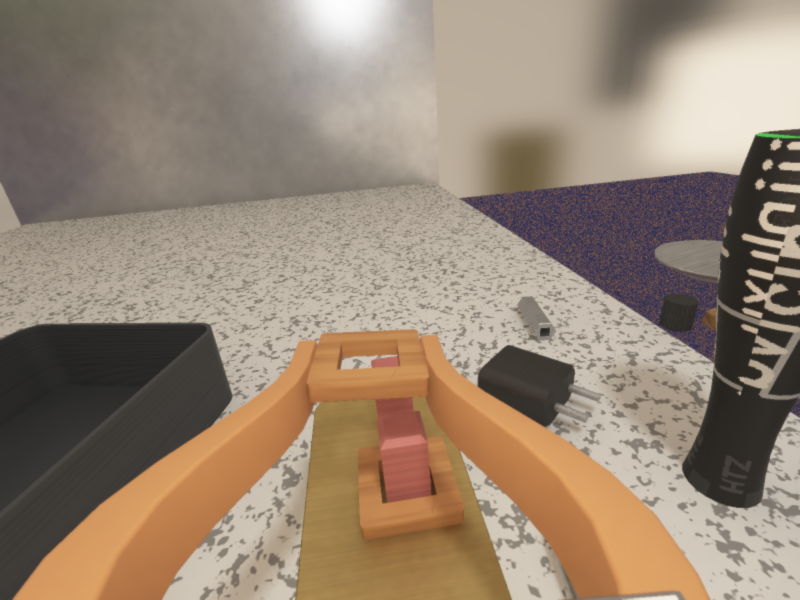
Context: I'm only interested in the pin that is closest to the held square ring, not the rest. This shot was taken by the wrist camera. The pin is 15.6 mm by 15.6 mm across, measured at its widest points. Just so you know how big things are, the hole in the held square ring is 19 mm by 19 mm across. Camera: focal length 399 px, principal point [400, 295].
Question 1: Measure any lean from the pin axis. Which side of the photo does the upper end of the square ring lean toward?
The right.
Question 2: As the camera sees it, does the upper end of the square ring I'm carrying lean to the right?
Yes
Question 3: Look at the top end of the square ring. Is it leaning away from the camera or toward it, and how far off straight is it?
Away from the camera, 5 degrees
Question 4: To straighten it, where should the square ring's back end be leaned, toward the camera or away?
It should be leaned toward the camera.
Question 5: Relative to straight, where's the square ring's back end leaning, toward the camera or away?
It's leaning away from the camera.
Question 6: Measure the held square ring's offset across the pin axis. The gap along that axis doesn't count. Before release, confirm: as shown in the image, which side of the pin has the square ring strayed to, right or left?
Left
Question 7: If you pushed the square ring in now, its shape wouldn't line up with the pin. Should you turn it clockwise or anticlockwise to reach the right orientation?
Turn it anticlockwise.
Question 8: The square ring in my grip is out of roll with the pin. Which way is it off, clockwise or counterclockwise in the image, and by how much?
Clockwise, by 3°.
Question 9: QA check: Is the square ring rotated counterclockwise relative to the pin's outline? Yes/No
No
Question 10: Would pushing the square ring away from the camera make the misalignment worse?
Yes
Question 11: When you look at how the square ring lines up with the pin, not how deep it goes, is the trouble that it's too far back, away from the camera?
Yes
